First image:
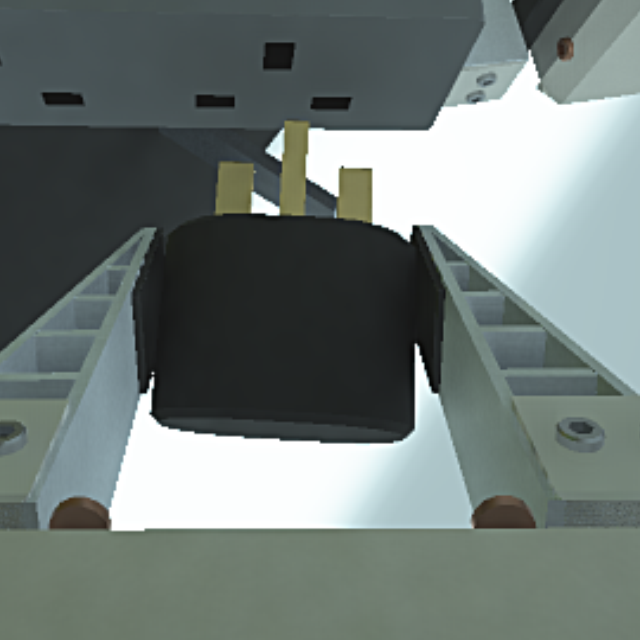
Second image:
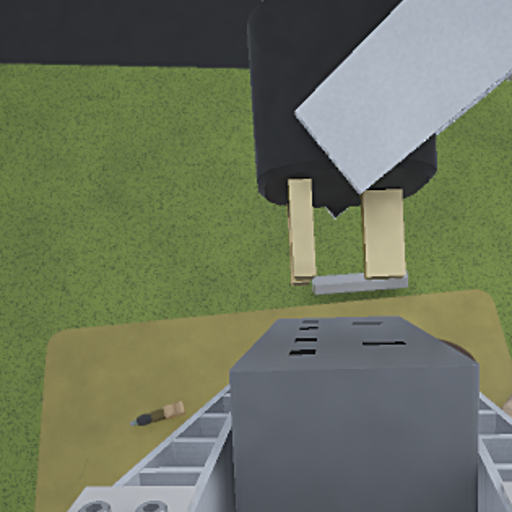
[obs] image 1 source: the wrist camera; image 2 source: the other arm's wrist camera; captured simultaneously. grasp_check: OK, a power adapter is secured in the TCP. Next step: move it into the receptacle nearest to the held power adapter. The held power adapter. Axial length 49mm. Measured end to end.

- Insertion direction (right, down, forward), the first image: [0.00, -0.95, 0.32]
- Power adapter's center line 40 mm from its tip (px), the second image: (338, 78)

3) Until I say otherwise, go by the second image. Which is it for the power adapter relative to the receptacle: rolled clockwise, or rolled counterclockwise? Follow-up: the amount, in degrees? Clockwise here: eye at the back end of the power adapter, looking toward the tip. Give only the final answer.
Counterclockwise, 4 degrees
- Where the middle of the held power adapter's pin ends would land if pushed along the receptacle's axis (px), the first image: (295, 78)

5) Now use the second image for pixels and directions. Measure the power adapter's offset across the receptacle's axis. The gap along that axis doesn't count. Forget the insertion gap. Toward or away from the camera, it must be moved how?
Away from the camera

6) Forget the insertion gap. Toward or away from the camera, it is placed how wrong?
Too much toward the camera
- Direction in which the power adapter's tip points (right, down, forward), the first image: [0.06, -0.95, 0.30]
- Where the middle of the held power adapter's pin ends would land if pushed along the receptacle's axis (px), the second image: (350, 346)

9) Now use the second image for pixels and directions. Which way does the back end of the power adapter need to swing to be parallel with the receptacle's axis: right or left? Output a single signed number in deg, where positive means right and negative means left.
2

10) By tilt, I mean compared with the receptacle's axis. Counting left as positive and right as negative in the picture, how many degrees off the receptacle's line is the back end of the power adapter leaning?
2°

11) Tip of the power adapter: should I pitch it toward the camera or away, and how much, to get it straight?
Away, 4°
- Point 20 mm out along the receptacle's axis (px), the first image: (277, 181)
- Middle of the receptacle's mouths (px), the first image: (276, 78)
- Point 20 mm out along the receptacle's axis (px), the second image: (346, 249)
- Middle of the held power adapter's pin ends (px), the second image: (348, 280)
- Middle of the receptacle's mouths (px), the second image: (348, 344)
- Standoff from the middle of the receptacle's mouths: 14 mm
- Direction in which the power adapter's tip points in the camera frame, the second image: [0.05, 0.99, 0.10]
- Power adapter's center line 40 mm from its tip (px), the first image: (284, 375)
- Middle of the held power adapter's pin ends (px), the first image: (296, 147)
